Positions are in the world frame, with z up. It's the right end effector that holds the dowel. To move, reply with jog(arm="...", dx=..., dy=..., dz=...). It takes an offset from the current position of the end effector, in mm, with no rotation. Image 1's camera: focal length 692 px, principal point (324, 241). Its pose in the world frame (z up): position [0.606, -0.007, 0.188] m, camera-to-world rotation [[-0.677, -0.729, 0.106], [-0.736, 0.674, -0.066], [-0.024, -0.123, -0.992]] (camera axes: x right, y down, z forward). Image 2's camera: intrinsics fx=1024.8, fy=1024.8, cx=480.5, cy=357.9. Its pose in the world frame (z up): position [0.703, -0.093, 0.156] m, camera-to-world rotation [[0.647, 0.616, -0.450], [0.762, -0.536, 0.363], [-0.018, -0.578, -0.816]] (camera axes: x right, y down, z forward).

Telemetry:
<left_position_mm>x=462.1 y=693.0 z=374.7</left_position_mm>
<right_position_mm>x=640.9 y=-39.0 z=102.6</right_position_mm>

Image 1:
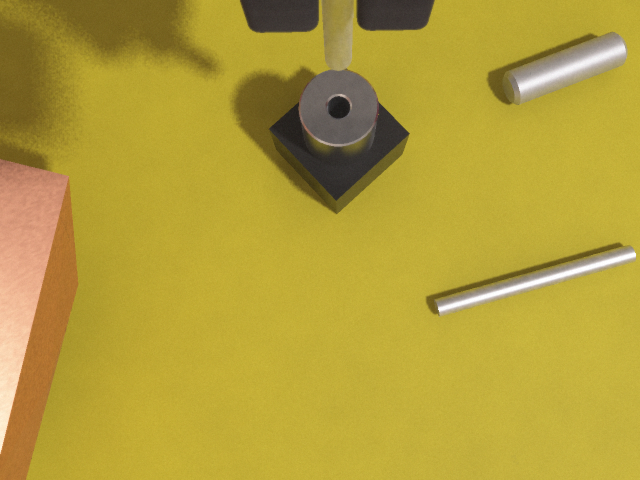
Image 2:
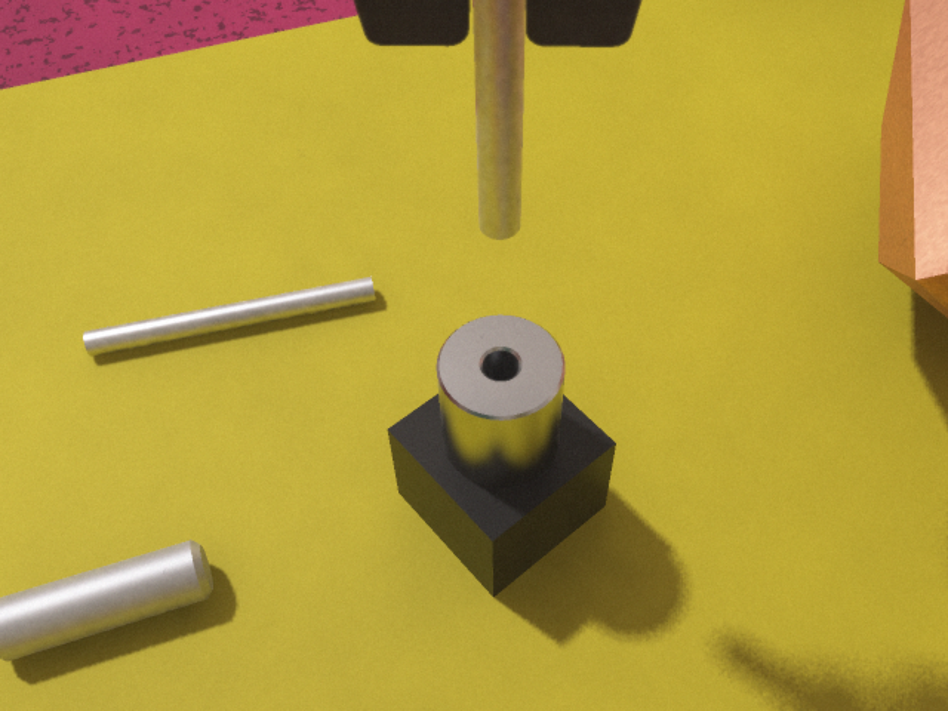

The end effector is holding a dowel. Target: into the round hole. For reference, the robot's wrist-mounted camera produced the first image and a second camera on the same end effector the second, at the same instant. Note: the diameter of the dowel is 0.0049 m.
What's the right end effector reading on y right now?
-39.0 mm
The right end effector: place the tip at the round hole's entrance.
jog(arm="right", dx=0.1, dy=0.0, dz=-28.1)
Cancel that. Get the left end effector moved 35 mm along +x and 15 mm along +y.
jog(arm="left", dx=35.0, dy=15.0, dz=0.0)
